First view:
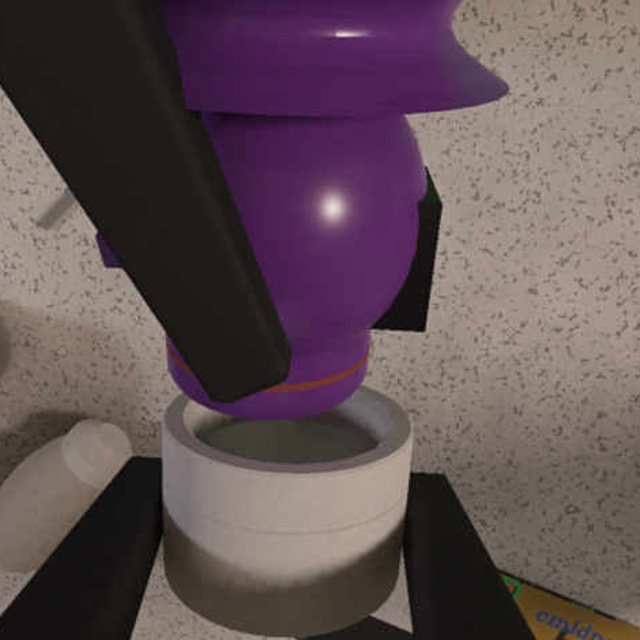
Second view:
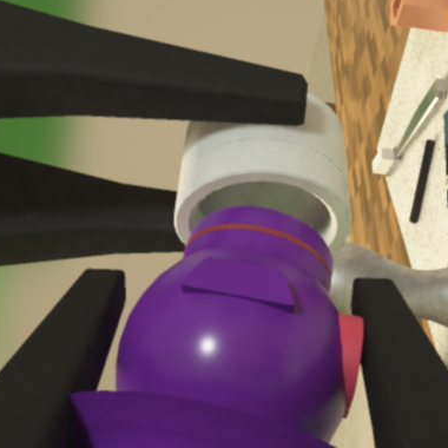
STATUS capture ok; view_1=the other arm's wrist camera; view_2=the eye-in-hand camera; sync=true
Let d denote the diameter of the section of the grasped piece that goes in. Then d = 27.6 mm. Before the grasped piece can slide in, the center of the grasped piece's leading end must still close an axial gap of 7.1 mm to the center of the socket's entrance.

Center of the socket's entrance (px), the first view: (288, 414)
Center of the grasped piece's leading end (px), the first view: (268, 367)
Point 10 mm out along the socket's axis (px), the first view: (292, 348)
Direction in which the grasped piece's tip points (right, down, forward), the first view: [-0.05, 0.88, 0.47]
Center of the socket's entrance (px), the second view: (262, 228)
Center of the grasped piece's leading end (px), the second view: (261, 249)
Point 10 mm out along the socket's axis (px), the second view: (261, 271)
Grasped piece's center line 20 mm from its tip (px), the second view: (238, 346)
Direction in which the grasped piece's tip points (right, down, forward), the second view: [0.19, -0.72, 0.66]
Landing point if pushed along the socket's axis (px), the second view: (262, 218)
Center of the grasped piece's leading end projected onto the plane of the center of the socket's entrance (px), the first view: (266, 413)
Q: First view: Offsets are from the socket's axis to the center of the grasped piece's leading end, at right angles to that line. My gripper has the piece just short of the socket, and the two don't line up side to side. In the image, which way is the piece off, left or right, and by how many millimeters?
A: Left, 3.2 mm
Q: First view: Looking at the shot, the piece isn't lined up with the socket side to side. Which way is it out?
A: Left
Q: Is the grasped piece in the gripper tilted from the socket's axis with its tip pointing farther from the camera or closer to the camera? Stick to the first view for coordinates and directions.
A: Farther
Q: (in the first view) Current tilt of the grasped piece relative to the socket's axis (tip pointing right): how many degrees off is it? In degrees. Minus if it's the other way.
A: 0.4
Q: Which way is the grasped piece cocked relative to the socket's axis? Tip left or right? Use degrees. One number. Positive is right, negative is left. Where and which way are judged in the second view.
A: 9.9
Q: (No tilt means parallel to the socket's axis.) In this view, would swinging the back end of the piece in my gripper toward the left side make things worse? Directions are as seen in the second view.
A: Yes
